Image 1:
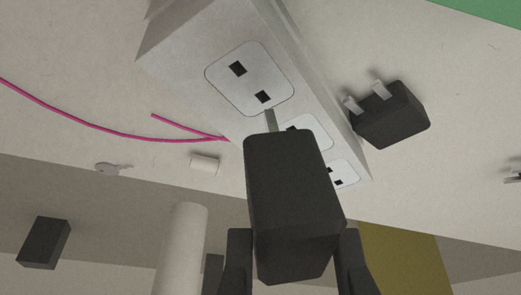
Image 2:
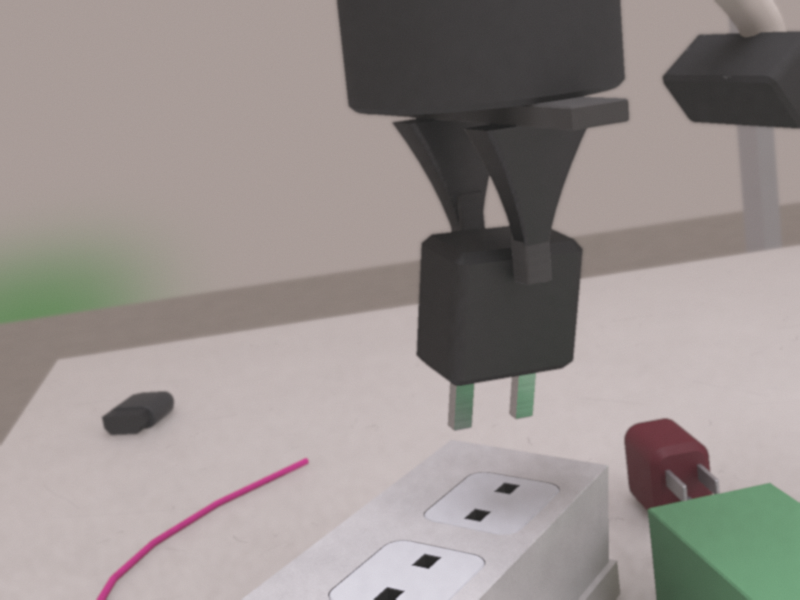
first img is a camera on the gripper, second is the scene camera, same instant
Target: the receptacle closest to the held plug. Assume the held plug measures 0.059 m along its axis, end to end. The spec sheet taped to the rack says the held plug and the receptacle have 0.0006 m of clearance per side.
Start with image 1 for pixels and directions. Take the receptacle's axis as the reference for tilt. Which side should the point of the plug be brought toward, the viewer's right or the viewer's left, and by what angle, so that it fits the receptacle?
The viewer's right, 5°
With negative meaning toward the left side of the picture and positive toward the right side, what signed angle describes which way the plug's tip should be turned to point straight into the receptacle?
+5°
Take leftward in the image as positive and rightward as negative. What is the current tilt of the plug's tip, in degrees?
5°
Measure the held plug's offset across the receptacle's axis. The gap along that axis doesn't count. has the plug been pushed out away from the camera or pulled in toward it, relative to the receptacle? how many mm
pushed out away from the camera, 4.0 mm
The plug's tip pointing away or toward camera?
away
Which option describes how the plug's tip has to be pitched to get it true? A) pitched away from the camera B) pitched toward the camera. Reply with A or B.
B
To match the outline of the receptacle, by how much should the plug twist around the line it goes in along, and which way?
Anticlockwise, 33°.
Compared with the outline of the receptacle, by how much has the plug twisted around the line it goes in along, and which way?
Clockwise, 33°.
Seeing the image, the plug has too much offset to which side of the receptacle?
The right
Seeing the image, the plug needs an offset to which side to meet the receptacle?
The left
